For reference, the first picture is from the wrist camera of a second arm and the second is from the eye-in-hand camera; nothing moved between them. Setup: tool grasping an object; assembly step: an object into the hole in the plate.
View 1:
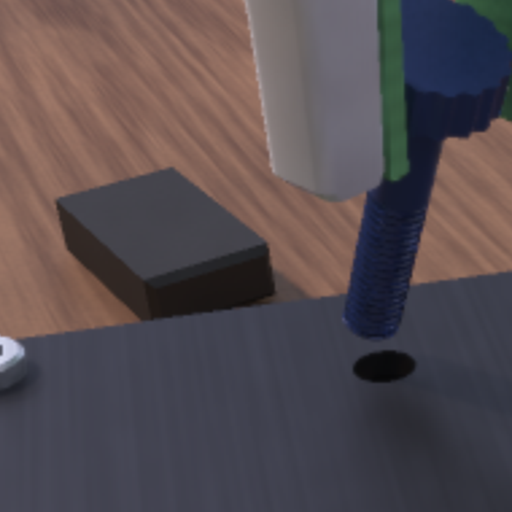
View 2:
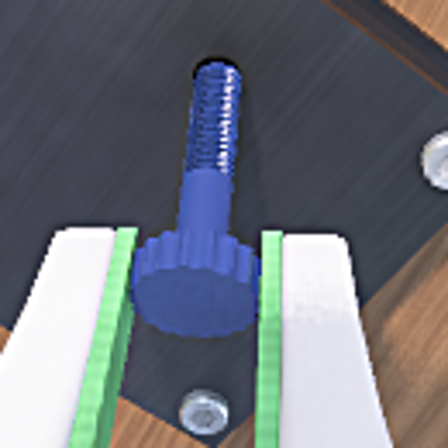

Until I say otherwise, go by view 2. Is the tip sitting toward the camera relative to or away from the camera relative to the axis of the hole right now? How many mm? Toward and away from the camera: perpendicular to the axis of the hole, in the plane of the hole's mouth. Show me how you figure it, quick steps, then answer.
View 2: tip at (218, 79), hole at (216, 78)
View 1: tip at (371, 320), hole at (384, 366)
Let g be the gap along the axis, d the offset away from view 2's camera, and s the offset to the right in view 2
s ≈ 0.2 mm
In view 2 it looks 0.0 mm out along the axis: 0.4 g + 0.92 d = 0.0
In view 1 it looks 3.9 mm out along the axis: 0.87 g - 0.42 d + 0.27 s = 3.9
Solving: g = 3.7 mm, d = -1.6 mm
Answer: toward, 1.6 mm

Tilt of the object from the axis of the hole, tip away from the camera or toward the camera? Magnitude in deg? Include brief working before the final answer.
If it were straight, the object would be seen about 24° from end-on
It's seen about 46° from end-on
Its rear end leans 46 - 24 = 22° away from the camera, so its tip points toward the camera
Answer: toward, 22°

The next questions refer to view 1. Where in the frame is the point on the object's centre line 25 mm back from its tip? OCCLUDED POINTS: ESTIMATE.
(424, 77)

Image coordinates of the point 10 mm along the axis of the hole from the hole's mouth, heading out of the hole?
(372, 258)

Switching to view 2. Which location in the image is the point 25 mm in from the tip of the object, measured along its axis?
(197, 275)

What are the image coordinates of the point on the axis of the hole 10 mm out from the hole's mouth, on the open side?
(209, 117)

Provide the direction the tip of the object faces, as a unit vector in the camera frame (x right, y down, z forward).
[0.08, -0.81, 0.58]

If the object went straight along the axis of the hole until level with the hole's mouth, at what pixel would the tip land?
(221, 65)

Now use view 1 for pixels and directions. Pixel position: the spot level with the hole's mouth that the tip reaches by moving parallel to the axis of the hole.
(375, 358)
